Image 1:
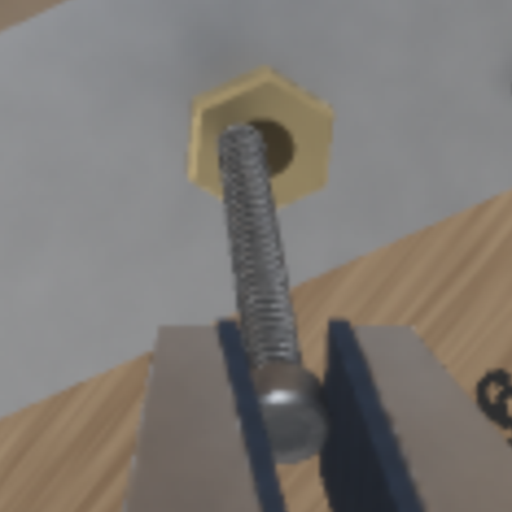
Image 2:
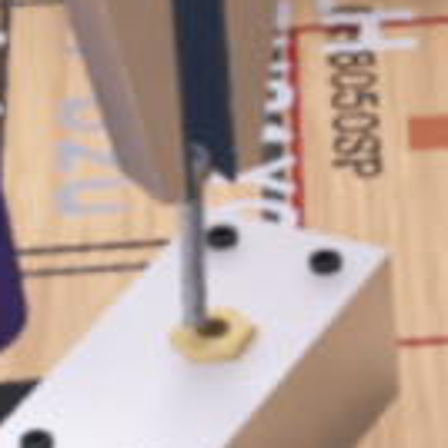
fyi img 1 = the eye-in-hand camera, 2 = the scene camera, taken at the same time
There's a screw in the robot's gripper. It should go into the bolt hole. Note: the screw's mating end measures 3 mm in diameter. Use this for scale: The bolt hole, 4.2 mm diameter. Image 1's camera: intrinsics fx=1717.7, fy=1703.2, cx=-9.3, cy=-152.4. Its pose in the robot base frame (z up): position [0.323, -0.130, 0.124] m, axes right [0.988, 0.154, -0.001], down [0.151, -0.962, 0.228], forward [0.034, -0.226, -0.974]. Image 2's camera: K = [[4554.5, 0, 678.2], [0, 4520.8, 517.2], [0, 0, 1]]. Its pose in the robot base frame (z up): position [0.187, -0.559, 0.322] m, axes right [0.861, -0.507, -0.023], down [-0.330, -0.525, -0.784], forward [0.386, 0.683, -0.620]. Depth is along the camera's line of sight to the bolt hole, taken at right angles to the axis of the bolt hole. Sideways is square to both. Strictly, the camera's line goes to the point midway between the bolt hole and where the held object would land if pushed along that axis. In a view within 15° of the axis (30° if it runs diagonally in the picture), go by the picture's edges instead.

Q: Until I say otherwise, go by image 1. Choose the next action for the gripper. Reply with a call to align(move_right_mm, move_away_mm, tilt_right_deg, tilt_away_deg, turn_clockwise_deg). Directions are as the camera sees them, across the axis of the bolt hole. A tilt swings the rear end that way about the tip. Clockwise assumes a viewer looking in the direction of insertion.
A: align(1.2, 1.5, 6, -9, 0)
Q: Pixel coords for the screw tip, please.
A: [239, 142]
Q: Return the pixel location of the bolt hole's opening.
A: [261, 149]
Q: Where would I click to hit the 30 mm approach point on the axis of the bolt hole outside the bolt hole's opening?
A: [360, 406]
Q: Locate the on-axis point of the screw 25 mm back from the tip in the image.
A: [283, 425]
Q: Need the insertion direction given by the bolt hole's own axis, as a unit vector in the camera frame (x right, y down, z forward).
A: [0.00, -0.23, 0.97]
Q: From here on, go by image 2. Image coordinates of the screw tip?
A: [194, 320]
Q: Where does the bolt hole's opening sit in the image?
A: [212, 328]
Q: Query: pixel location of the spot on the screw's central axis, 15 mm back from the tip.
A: [192, 226]
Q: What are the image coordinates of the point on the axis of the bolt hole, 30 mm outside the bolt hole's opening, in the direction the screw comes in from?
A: [188, 105]
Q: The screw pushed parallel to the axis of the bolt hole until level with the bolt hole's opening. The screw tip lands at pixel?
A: [195, 329]
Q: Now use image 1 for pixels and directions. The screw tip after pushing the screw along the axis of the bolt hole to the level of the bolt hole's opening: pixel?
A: [236, 134]
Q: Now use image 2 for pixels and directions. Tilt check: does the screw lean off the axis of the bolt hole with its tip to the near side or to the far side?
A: Far side
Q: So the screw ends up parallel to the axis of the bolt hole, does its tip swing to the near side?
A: Yes
